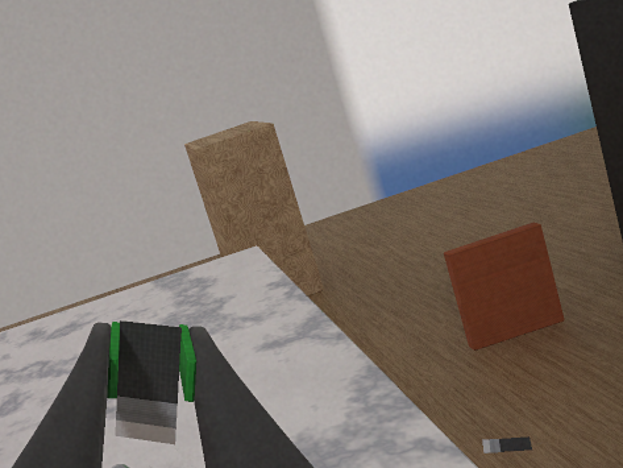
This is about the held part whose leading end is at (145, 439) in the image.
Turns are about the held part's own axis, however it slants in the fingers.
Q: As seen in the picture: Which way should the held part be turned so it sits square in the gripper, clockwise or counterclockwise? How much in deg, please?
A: Counterclockwise, 12.7°
